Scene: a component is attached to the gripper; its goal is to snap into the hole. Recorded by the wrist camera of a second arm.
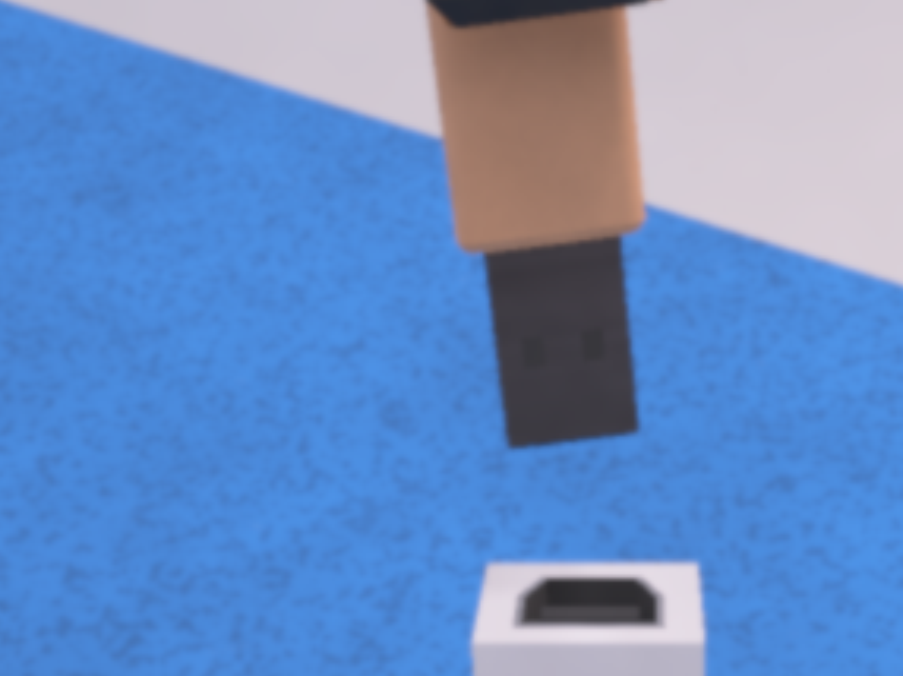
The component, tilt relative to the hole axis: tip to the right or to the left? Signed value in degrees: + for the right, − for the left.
+6

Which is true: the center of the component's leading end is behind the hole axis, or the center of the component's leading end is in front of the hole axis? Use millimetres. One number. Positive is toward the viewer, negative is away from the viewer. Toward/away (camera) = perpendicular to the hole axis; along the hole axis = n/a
+0.6
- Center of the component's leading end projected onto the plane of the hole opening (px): (571, 605)
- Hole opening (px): (590, 601)
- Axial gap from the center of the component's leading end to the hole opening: 11.8 mm
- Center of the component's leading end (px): (570, 428)
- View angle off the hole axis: 68°

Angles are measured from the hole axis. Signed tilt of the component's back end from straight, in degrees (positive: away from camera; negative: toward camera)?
+3°

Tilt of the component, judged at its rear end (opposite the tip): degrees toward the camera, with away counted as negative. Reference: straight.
-3°
